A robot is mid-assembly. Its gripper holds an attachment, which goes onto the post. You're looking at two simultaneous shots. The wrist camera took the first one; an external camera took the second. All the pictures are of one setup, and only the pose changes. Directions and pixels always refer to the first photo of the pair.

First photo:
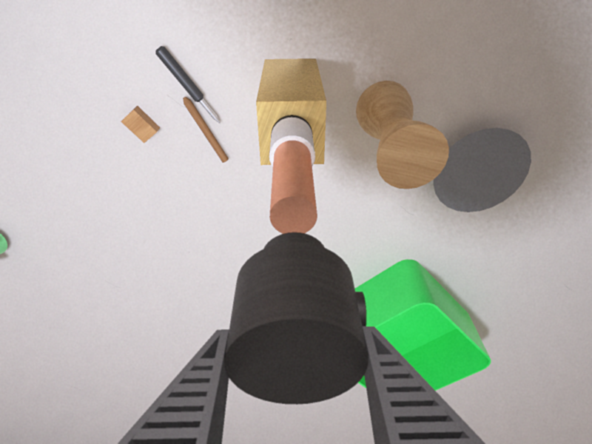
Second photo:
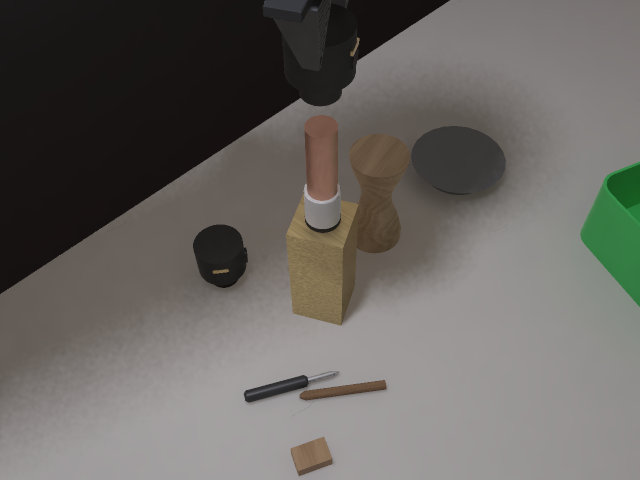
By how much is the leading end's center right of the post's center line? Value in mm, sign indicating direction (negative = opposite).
0.0
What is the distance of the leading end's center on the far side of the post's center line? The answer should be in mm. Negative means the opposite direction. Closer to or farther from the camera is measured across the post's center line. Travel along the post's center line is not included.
0.0
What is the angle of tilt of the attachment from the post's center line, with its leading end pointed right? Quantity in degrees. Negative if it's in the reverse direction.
0.0
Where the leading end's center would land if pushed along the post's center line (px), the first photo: (293, 216)
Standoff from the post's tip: 27.9 mm

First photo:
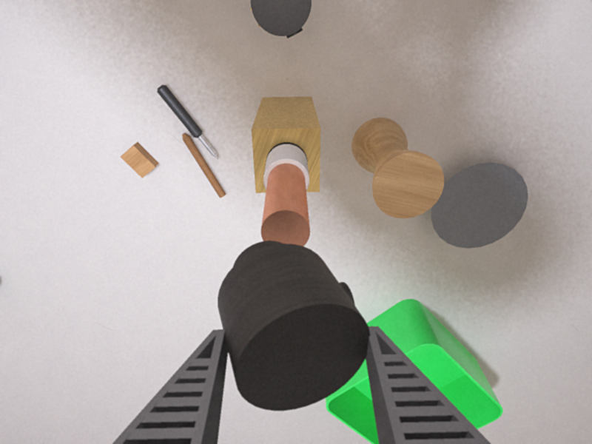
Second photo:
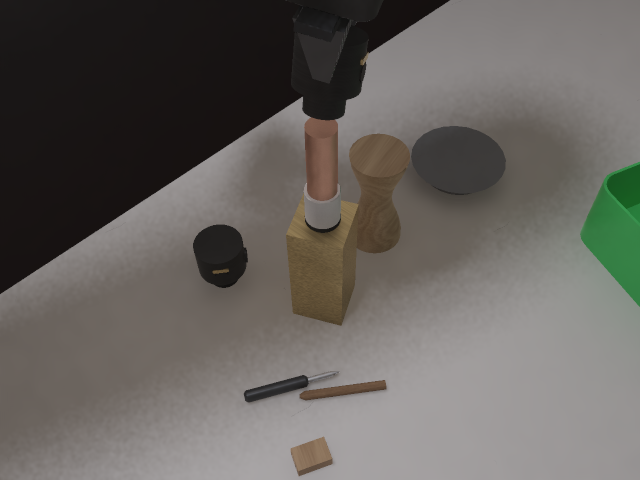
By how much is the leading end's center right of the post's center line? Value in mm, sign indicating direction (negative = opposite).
-7.8
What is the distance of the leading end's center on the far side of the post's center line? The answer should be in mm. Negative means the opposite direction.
4.9
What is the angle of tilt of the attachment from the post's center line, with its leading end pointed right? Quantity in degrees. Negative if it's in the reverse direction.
-18.0
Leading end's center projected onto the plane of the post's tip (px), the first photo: (267, 240)
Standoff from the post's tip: 21.1 mm
